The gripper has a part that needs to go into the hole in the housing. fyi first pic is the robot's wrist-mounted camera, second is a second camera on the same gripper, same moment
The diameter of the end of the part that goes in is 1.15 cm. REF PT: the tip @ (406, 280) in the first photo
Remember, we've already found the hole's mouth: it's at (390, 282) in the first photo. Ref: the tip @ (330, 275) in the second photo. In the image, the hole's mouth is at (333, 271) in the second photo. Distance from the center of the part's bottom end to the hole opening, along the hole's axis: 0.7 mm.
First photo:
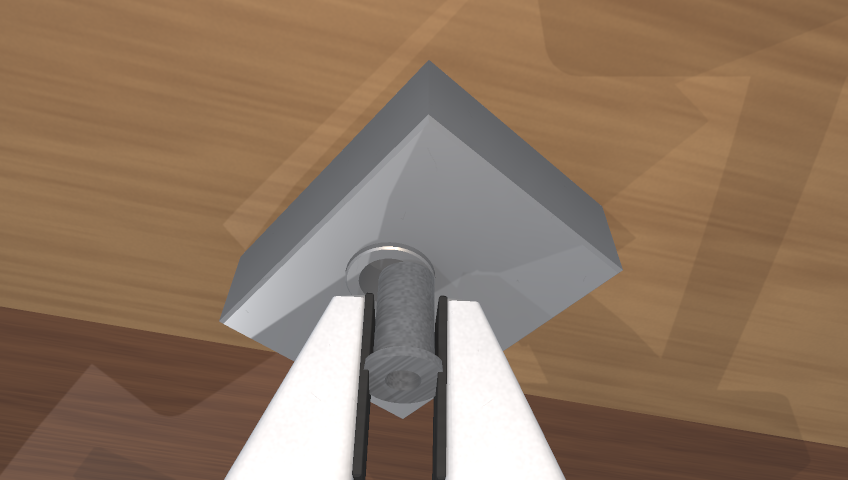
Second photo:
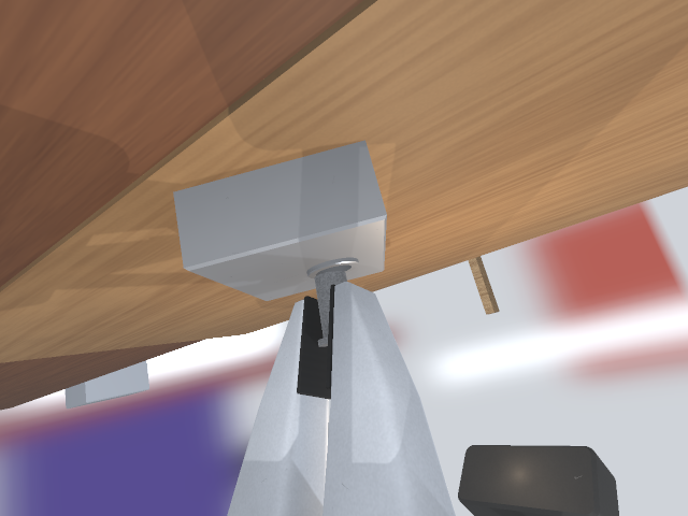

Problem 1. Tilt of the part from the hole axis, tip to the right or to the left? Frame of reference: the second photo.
right
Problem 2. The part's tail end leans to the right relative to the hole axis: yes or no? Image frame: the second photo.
no
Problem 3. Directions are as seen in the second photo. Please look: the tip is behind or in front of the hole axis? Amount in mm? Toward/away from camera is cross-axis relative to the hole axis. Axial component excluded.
behind, 3.2 mm
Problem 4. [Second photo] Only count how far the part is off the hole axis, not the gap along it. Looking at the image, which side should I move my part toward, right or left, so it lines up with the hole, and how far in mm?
Right, 1.6 mm
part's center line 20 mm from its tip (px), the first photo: (403, 361)
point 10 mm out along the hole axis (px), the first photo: (387, 317)
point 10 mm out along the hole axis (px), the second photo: (340, 298)
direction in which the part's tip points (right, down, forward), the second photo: [-0.17, -0.94, 0.31]
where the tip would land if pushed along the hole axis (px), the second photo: (329, 274)
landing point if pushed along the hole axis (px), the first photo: (406, 278)
